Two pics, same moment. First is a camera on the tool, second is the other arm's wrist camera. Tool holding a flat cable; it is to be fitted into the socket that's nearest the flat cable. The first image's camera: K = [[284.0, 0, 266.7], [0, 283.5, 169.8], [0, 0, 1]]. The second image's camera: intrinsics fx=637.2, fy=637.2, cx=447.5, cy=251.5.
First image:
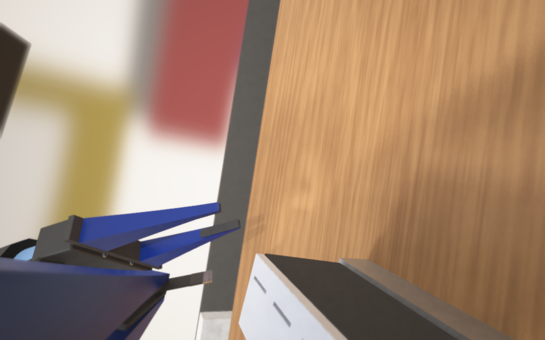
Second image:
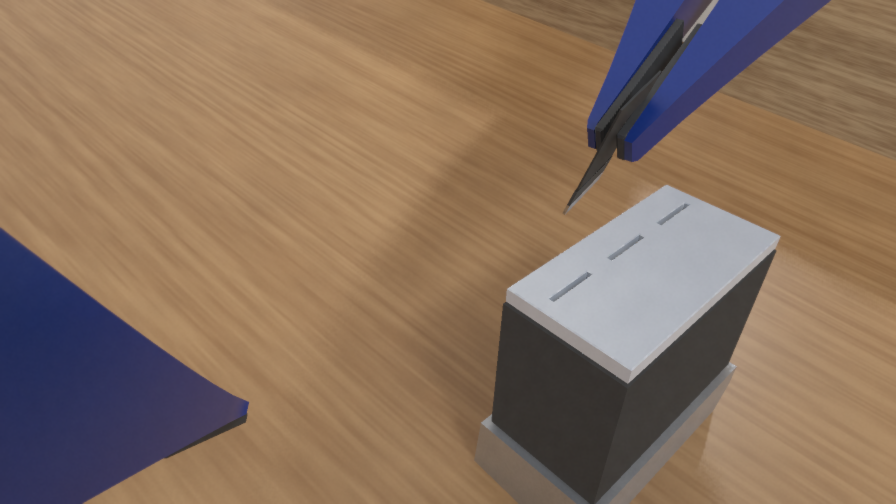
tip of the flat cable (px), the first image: (211, 275)
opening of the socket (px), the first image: (259, 284)
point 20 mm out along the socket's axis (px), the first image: (223, 281)
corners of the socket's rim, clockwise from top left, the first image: (254, 275), (266, 291), (265, 294), (253, 278)
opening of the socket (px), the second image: (571, 285)
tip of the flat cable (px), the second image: (581, 195)
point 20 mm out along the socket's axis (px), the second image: (581, 228)
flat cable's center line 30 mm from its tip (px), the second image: (624, 119)
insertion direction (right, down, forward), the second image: [-0.02, 0.79, 0.61]
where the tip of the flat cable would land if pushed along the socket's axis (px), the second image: (567, 275)
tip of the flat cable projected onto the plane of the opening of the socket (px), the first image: (263, 280)
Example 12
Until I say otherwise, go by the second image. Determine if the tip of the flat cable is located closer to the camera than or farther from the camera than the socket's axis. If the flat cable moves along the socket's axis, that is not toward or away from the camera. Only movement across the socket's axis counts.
farther
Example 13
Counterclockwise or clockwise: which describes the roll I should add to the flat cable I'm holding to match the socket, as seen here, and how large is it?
Clockwise, 8°.
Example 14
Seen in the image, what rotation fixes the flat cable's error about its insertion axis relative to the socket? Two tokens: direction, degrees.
clockwise 8
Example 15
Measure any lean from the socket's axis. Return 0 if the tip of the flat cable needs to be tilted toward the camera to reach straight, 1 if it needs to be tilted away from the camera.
0
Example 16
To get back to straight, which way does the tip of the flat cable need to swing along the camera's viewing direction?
Toward the camera
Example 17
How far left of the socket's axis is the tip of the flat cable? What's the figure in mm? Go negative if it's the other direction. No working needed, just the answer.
2
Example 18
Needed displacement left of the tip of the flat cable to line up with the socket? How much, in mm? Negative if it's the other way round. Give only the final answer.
-2
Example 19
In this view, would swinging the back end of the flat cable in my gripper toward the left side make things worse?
No
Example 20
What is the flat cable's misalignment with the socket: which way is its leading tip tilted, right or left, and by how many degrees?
Left, 13 degrees
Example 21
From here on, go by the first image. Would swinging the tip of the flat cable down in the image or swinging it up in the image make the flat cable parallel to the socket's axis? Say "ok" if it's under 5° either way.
down
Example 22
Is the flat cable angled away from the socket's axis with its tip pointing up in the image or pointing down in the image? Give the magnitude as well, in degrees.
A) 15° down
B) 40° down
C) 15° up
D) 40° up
C
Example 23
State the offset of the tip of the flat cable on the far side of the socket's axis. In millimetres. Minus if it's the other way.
-4
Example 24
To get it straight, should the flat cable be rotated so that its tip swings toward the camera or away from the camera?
Away from the camera
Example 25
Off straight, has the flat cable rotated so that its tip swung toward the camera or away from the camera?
Toward the camera
